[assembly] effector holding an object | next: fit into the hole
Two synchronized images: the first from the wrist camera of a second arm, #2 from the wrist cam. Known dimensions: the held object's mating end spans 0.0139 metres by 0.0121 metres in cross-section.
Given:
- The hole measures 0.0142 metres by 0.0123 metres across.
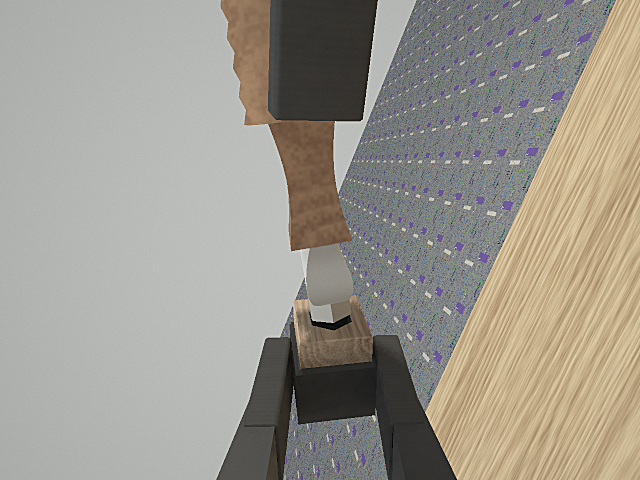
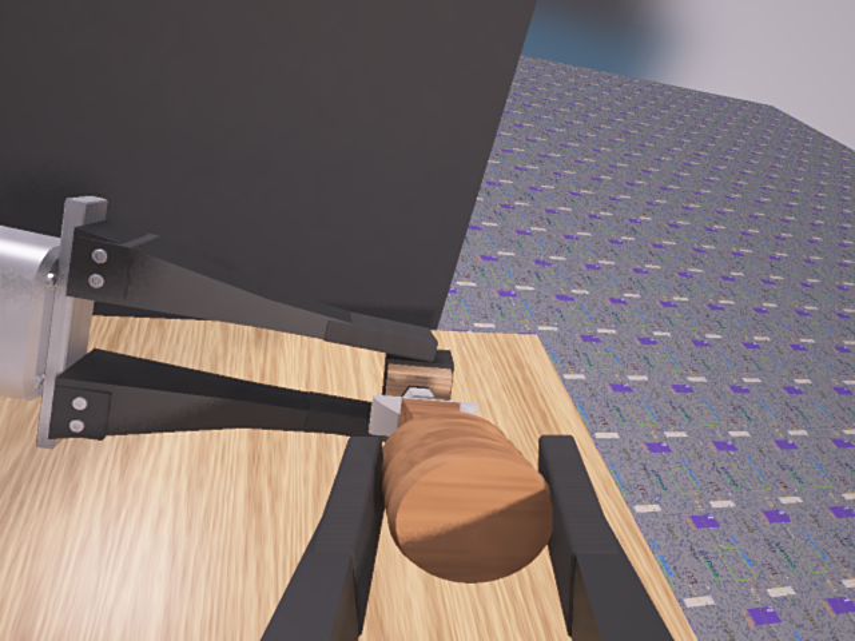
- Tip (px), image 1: [330, 312]
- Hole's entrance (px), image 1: [330, 316]
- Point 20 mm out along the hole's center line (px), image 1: [330, 259]
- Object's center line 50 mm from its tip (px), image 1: [304, 149]
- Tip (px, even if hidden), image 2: [417, 404]
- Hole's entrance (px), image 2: [417, 402]
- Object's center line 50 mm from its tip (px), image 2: [442, 453]
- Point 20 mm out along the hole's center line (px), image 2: [418, 425]
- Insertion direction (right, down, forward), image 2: [-0.04, -0.24, 0.97]
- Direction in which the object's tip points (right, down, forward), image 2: [-0.15, -0.13, 0.98]
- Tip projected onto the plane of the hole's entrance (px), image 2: [417, 402]
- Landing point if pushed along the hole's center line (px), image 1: [330, 316]
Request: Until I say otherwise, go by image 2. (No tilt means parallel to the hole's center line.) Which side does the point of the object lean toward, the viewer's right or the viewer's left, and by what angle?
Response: The viewer's left, 7°
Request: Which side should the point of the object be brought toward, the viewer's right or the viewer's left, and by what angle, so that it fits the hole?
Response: The viewer's right, 7°
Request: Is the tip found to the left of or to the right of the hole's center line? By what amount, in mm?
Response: 0.0 mm
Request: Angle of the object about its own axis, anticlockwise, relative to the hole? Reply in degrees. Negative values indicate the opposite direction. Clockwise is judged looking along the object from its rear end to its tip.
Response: -1
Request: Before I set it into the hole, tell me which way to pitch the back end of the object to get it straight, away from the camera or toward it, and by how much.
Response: Away from the camera by 6°
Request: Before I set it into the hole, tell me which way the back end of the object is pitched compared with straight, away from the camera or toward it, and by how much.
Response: Toward the camera by 6°
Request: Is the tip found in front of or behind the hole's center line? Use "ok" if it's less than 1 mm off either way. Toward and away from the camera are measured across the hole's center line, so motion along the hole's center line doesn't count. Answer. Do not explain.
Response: ok
